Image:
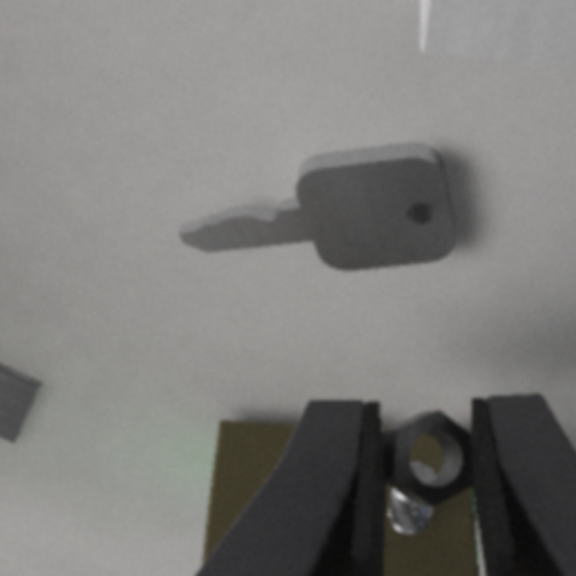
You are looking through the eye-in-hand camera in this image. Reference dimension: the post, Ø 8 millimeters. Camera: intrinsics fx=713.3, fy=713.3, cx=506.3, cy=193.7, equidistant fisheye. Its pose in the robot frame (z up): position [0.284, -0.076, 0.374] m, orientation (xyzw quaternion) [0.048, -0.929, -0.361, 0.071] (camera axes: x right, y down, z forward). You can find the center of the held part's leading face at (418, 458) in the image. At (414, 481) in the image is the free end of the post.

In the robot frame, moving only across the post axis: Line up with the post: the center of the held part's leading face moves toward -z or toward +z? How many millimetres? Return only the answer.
-z, 0.7 mm

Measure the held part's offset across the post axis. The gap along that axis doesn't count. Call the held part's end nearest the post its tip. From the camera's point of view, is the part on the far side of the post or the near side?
The near side

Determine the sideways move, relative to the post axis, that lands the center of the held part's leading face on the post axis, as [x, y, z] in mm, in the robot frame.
[0.1, 0.0, -0.7]

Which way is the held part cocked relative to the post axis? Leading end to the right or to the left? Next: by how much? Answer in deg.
left, 22°

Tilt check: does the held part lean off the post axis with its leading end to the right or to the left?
left

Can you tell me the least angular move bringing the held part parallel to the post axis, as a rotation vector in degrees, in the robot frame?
[25, 0, 20]

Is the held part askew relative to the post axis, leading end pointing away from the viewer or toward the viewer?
away

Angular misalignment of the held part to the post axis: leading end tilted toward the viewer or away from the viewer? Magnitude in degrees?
away, 23°
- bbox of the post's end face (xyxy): [392, 461, 437, 501]
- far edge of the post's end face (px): (417, 461)
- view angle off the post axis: 25°
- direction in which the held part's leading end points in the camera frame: [-0.49, 0.33, 0.81]
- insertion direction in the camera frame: [-0.15, 0.73, 0.66]
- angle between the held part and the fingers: 40°
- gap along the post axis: 10.4 mm
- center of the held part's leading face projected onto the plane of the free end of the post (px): (415, 485)
